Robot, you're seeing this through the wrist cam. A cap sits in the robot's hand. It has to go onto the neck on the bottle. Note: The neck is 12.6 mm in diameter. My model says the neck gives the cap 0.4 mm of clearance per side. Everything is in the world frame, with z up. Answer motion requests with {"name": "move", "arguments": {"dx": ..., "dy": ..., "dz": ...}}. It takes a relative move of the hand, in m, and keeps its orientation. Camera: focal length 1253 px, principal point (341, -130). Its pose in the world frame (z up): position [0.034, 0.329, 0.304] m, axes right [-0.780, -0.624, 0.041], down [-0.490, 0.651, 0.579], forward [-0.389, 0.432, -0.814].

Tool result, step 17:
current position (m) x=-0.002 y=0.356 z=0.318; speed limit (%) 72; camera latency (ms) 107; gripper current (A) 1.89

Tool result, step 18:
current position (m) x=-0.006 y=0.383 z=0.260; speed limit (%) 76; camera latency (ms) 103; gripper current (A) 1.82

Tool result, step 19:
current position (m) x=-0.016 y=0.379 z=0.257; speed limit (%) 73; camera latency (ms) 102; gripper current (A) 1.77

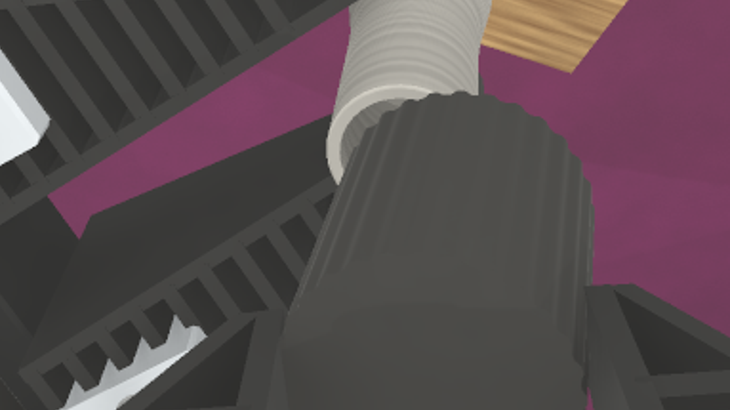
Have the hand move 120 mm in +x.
{"name": "move", "arguments": {"dx": 0.120, "dy": 0.000, "dz": 0.000}}
